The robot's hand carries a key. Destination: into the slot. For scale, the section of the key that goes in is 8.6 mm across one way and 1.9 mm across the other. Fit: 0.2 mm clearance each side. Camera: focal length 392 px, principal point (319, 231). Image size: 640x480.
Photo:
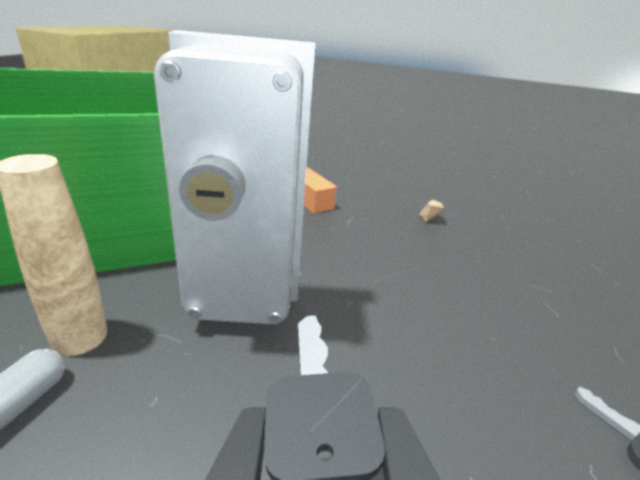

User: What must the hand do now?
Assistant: Swing the key's back end 5.1 degrees to the left, pivoting on its leading end. Turn it 4.9 degrees clockwise, as seen from its back end. Move the key 40.6 mm to the left and 26.7 mm toward the viewer. Then slide it straight in.
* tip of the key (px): (311, 318)
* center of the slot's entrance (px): (210, 193)
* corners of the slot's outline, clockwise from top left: (195, 189), (224, 191), (224, 198), (196, 196)
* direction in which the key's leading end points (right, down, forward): [-0.09, -0.50, 0.86]
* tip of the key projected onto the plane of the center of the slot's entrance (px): (312, 286)
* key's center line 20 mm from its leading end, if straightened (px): (309, 367)
